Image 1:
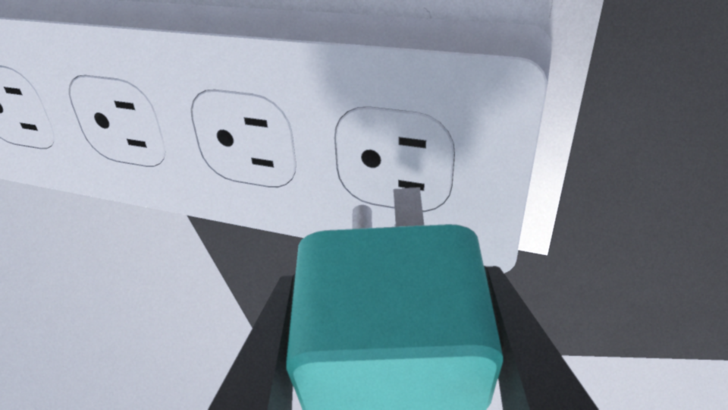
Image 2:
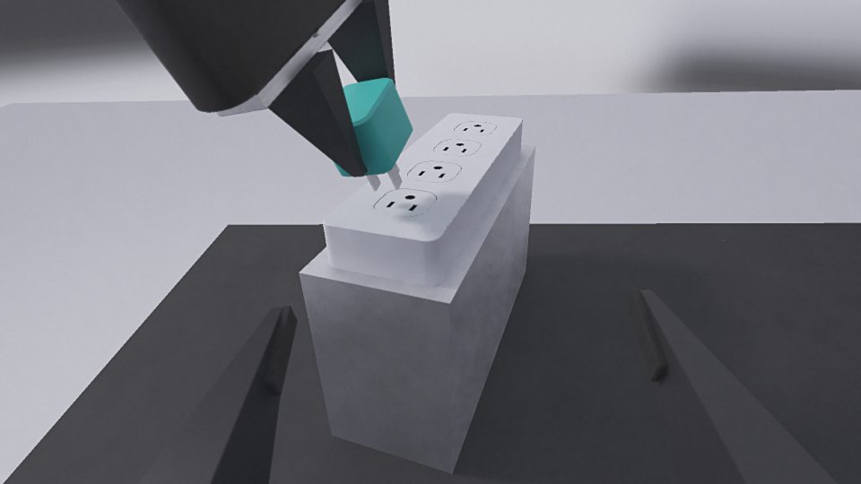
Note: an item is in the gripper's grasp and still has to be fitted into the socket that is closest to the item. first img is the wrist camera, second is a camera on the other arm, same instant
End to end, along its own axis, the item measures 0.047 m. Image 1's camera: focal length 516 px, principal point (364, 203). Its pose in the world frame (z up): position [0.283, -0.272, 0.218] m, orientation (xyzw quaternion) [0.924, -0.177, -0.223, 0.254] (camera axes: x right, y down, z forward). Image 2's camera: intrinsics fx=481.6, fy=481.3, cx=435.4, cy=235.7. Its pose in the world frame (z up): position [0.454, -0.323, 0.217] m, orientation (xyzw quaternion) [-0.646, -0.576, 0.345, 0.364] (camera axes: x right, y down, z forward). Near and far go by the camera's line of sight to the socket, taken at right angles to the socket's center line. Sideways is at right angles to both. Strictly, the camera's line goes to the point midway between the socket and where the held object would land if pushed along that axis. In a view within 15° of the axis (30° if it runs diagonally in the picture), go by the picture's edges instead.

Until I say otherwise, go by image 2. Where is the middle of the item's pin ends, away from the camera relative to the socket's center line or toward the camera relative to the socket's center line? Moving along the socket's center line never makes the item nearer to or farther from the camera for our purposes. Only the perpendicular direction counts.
away
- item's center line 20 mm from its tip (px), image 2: (376, 148)
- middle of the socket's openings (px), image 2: (405, 201)
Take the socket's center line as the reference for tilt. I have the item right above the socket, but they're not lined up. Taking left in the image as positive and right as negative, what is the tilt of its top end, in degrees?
19°
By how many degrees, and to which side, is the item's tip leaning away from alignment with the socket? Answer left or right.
19 degrees, right
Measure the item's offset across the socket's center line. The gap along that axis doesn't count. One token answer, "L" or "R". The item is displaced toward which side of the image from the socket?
L
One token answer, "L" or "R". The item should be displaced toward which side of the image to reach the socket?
R
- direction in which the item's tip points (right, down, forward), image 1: [-0.01, -0.73, 0.69]
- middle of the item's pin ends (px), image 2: (392, 180)
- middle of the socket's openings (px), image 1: (392, 161)
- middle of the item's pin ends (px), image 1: (385, 208)
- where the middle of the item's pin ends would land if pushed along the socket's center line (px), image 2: (393, 202)
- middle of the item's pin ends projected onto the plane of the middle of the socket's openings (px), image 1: (399, 182)
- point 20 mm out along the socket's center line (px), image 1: (368, 204)
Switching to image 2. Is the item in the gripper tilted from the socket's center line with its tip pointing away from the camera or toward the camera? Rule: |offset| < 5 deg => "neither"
away
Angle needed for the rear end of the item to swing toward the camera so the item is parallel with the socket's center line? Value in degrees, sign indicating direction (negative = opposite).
-12
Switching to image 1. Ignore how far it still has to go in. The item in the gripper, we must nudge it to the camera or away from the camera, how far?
To the camera, 4.7 mm.
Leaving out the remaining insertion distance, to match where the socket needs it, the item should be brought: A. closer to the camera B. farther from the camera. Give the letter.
A
